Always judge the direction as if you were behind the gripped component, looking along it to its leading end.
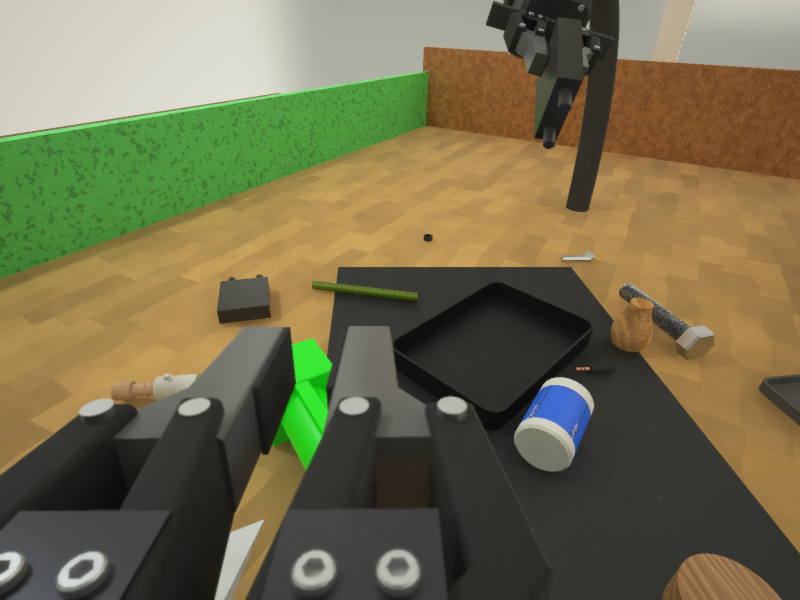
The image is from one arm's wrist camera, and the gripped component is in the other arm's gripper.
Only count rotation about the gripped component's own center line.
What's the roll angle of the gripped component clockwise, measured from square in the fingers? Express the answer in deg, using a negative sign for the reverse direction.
9

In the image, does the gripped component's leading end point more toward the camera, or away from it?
Toward
